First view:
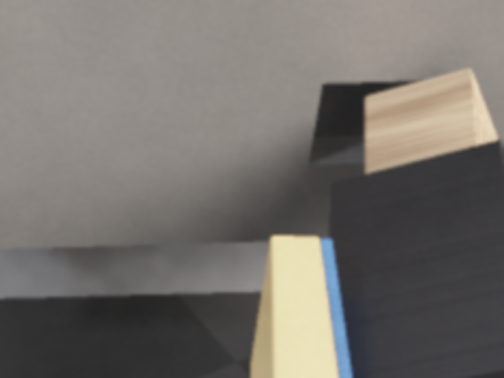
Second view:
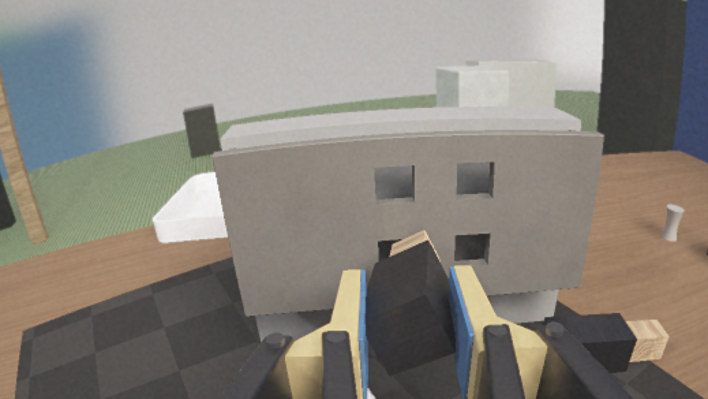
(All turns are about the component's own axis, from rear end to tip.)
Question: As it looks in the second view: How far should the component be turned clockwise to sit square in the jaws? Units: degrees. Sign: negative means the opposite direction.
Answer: 25.8
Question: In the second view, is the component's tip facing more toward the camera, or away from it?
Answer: away
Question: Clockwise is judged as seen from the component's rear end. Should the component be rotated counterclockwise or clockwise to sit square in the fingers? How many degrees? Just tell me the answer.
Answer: clockwise, 25.8°
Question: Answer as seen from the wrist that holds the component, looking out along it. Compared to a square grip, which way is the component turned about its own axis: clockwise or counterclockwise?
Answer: counterclockwise
